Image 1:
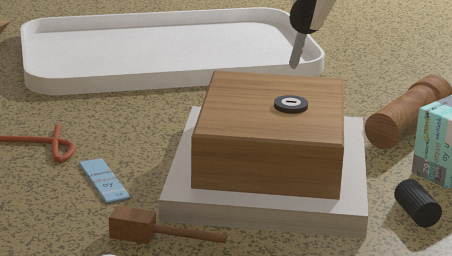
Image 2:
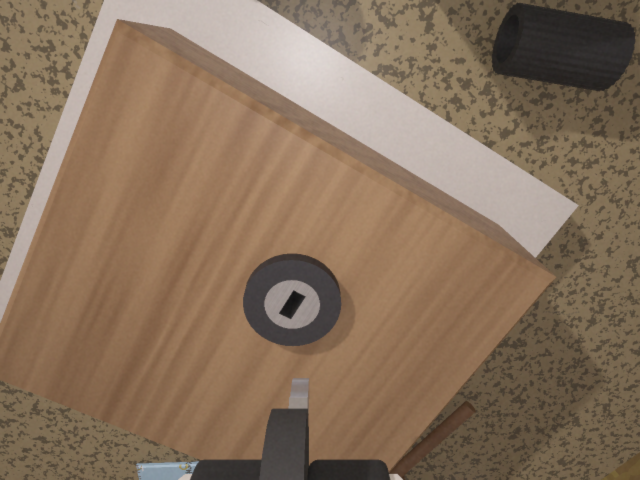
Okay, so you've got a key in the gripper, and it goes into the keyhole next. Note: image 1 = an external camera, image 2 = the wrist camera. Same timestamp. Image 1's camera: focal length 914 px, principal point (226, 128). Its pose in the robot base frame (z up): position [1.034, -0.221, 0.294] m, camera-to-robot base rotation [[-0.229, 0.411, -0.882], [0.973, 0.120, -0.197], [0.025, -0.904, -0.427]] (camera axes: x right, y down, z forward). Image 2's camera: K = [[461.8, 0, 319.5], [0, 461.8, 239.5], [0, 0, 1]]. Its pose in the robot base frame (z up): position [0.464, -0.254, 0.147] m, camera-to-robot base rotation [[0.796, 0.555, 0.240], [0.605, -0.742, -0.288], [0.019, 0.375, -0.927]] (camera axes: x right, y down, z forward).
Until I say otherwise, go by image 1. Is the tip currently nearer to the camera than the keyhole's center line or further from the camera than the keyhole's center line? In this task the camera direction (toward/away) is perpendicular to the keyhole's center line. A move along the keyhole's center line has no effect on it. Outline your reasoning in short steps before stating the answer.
Image 1: tip at (292, 68), keyhole at (291, 101)
Image 2: tip at (301, 383), keyhole at (292, 304)
Let g be the gap along the axis, d the offset away from image 1's camera, and s the offset to the right in image 1
s ≈ -0.2 mm
In image 1 it looks 21.3 mm out along the axis: 0.92 g + 0.4 d = 21.3
In image 2 it looks 2.7 mm across the axis (right is positive): -0.91 d + 0.41 s = 2.7
Solving: g = 24.5 mm, d = -3.1 mm
Answer: nearer

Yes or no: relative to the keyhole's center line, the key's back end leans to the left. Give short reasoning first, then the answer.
Tip at (292, 68)
20 mm back along its center line: (301, 38)
If it were straight, that would be at (294, 38)
The difference has a component of 6.7 px to the right
At about 1.6 px/mm, that's 6.7 / 1.6 = 4.2 mm
Its back end leans asin(4.2 / 20) = 12° that way, so its tip points to the left
Answer: no

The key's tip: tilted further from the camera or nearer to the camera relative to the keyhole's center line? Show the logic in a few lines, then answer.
If it were straight, the key would be seen about 69° from end-on
It's seen about 77° from end-on
Its back end leans 77 - 69 = 8° further from the camera, so its tip points nearer to the camera
Answer: nearer

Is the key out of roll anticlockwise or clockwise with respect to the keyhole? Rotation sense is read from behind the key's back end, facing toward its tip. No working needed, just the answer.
anticlockwise
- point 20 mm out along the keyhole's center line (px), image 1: (292, 73)
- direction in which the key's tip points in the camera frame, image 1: [-0.25, 0.92, 0.30]
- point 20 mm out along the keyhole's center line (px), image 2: (288, 359)
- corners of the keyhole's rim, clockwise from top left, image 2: (293, 289), (306, 296), (291, 319), (278, 313)
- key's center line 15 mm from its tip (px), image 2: (297, 428)
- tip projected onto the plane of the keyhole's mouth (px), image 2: (303, 311)
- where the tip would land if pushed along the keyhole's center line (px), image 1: (290, 103)

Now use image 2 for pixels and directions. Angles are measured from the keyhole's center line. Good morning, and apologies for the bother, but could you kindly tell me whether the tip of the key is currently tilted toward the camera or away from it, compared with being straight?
Away
